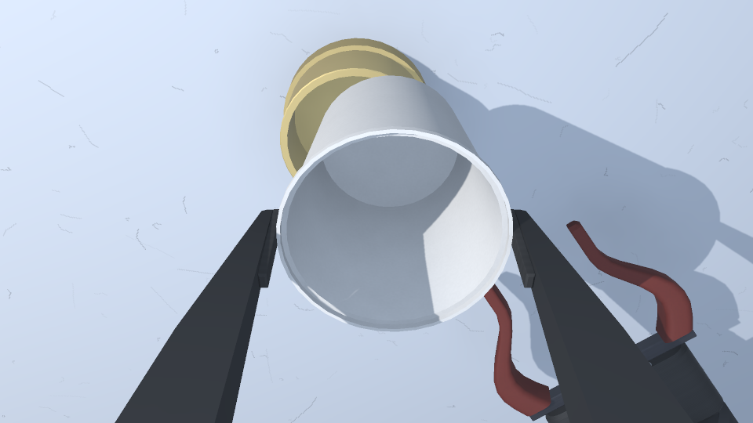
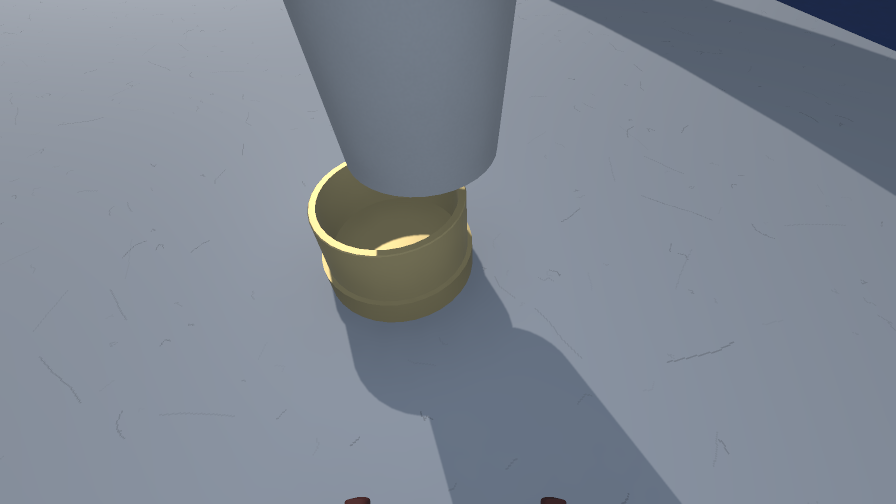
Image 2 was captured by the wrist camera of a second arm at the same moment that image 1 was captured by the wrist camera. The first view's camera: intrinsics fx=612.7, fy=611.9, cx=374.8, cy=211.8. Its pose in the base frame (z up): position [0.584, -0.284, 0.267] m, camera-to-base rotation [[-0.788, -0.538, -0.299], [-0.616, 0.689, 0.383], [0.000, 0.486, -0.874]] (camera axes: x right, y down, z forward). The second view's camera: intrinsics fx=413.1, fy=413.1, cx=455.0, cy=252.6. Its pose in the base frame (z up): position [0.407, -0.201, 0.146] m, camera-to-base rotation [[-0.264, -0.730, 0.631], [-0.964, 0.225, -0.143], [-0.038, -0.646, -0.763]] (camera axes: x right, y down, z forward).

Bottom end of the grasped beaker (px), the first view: [389, 145]
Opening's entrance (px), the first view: [356, 143]
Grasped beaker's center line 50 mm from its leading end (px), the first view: [393, 212]
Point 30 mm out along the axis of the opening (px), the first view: [353, 176]
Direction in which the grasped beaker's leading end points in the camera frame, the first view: [0.00, -0.49, 0.87]
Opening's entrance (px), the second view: [387, 195]
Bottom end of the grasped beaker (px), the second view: [421, 146]
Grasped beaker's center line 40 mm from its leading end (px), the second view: [406, 20]
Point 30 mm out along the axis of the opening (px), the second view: [372, 127]
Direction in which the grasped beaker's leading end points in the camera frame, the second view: [0.04, 0.65, 0.76]
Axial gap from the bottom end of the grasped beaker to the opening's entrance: 22.6 mm
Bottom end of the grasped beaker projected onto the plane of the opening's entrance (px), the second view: [427, 195]
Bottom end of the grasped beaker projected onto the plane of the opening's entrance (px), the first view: [388, 123]
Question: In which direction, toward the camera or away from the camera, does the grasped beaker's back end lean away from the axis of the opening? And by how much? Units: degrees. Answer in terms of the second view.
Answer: 0°
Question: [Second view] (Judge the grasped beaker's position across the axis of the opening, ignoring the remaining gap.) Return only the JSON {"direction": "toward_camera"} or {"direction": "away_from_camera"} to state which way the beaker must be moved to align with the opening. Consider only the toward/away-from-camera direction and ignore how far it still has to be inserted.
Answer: {"direction": "away_from_camera"}
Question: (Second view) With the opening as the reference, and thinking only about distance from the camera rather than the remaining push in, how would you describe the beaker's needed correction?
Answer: Further from the camera
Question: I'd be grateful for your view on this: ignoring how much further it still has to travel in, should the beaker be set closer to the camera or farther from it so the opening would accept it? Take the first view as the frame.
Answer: farther
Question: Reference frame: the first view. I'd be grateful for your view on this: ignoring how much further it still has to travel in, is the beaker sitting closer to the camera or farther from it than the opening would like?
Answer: closer
